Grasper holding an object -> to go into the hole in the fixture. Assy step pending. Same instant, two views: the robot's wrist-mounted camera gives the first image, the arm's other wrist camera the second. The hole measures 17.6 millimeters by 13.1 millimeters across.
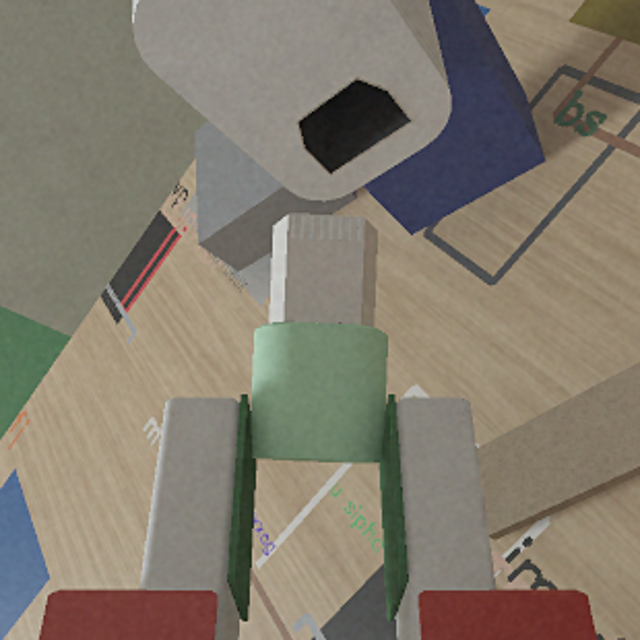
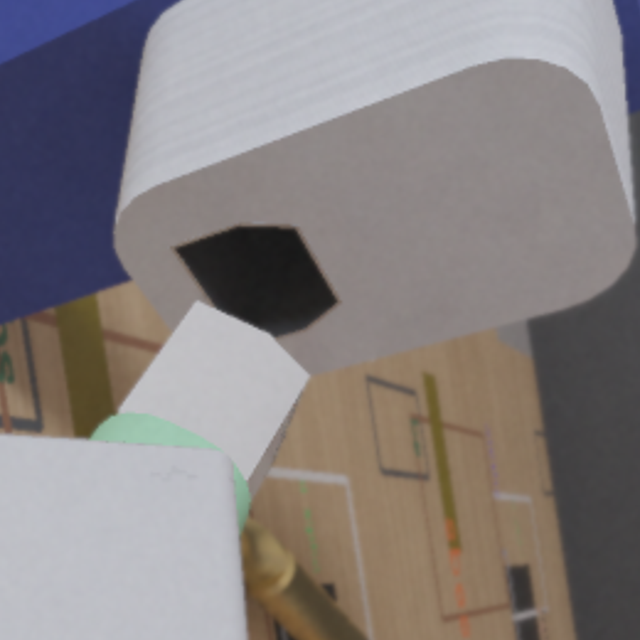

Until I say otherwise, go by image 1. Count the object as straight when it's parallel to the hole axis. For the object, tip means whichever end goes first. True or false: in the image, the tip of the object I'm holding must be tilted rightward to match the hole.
False
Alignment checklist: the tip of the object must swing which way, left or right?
left
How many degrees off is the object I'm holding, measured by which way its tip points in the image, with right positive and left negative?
10°
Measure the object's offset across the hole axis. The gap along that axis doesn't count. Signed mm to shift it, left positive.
-6.3 mm
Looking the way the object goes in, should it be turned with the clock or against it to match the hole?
Against it
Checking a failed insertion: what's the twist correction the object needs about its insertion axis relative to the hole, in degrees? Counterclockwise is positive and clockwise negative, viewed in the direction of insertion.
38°
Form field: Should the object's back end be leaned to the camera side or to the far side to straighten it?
The back end should be leaned 19° to the camera side.
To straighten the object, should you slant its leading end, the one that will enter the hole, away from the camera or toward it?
away
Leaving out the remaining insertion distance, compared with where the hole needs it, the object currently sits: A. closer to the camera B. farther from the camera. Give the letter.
B
